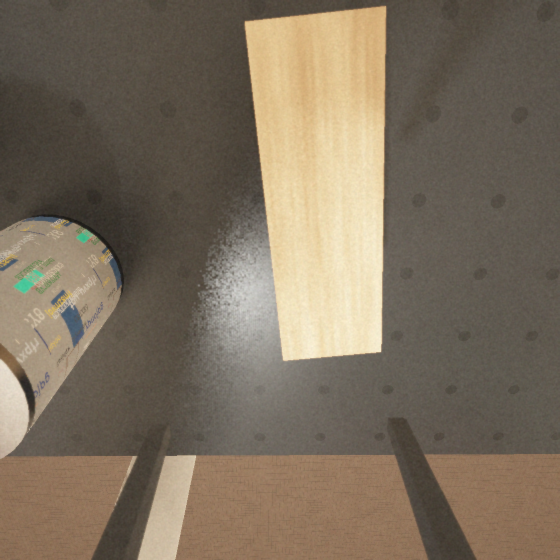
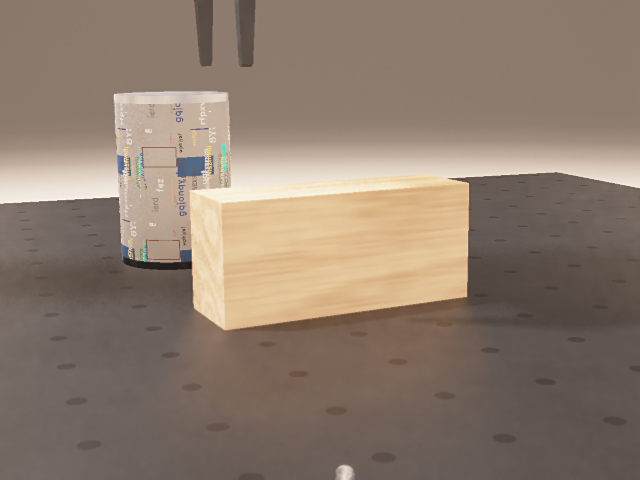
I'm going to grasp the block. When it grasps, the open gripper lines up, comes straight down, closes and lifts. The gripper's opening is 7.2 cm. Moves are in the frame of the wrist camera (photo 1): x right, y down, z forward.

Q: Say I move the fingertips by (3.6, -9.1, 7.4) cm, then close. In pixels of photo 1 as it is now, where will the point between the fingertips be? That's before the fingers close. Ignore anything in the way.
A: (349, 196)

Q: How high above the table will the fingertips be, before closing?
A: 2.3 cm

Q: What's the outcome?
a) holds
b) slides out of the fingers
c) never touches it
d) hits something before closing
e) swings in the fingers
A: d

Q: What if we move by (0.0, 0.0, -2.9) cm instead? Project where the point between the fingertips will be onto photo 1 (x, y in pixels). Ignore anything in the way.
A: (278, 465)

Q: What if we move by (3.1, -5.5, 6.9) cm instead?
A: (341, 265)

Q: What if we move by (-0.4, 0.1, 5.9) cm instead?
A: (270, 383)

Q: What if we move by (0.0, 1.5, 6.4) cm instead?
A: (279, 410)
